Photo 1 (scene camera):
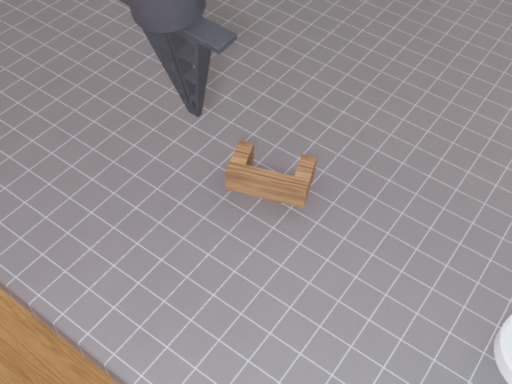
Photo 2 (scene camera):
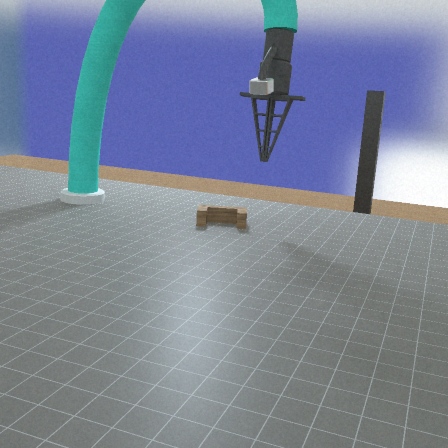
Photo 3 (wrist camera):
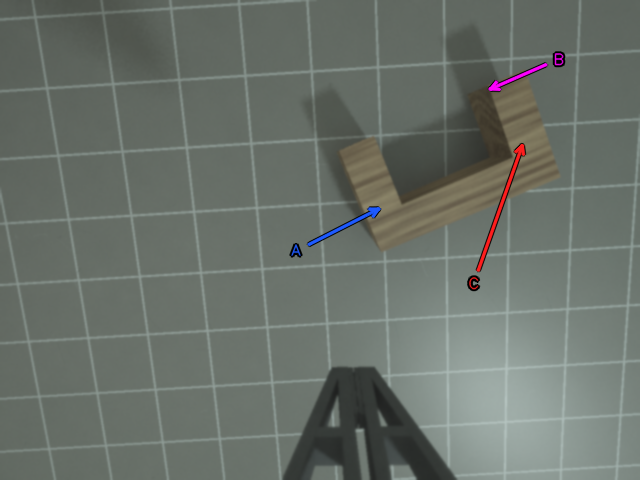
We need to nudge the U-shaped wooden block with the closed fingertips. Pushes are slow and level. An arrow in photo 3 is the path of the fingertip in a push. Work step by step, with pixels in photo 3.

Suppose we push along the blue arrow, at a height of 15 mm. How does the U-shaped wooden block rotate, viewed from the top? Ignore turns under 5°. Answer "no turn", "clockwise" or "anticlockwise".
Center of mass: [446, 175]
Path: [309, 244] to [378, 209]
The line of the push goes through the center of mass.
That leaves almost no lever to turn it.
Answer: no turn
